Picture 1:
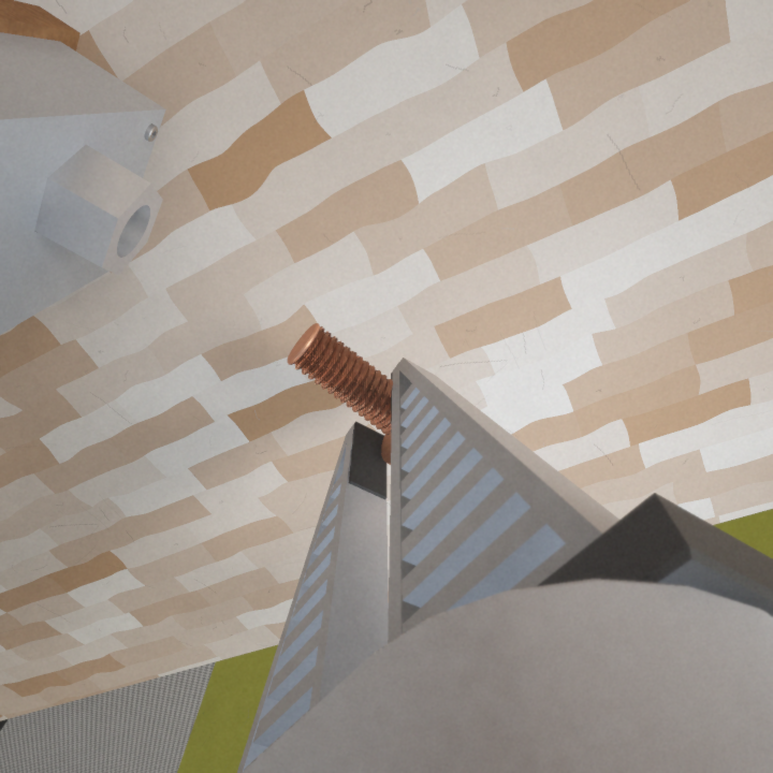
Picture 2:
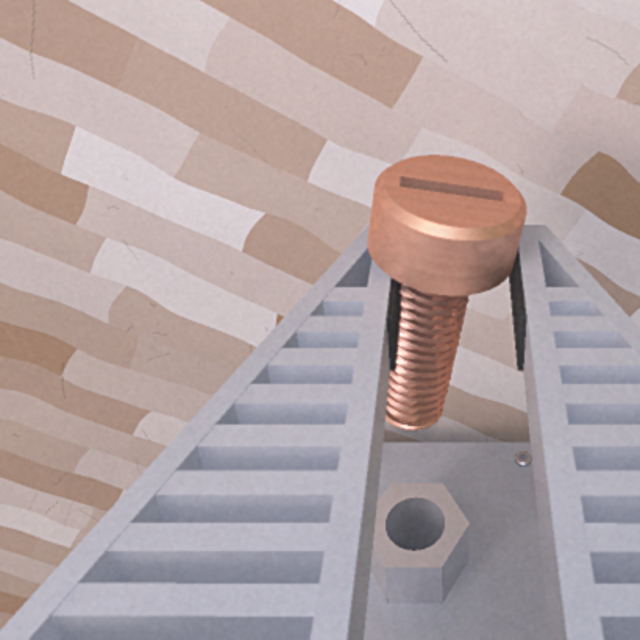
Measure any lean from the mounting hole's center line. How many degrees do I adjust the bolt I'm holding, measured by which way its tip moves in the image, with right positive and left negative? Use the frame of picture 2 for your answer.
10.0°
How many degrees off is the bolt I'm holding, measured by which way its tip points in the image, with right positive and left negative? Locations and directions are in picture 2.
-10.0°
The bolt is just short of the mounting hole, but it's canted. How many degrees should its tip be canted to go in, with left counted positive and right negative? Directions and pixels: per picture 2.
-10.0°
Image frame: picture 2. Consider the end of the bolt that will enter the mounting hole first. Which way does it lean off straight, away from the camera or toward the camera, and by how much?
Toward the camera, 1.5°
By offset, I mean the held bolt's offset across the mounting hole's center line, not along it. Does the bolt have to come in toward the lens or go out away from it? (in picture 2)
out
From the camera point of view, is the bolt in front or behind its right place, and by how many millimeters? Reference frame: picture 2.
In front, 5.4 mm
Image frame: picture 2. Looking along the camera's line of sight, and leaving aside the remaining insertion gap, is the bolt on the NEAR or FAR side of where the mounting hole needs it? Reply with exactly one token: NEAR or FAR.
NEAR
